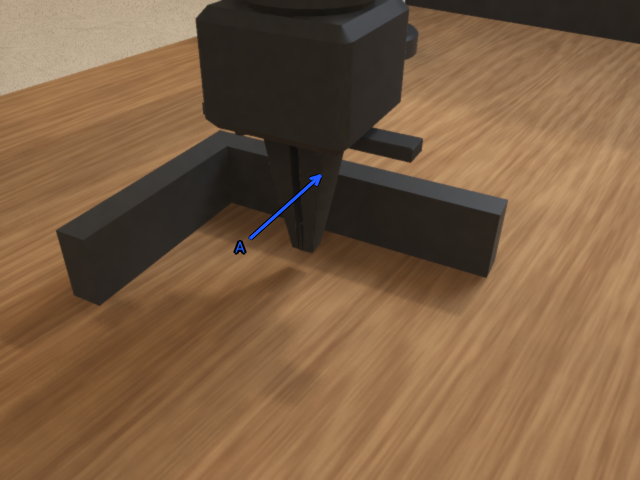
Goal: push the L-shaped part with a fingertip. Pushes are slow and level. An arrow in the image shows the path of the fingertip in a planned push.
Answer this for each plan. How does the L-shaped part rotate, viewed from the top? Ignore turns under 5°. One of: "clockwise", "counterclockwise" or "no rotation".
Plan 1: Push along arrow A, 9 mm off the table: no rotation
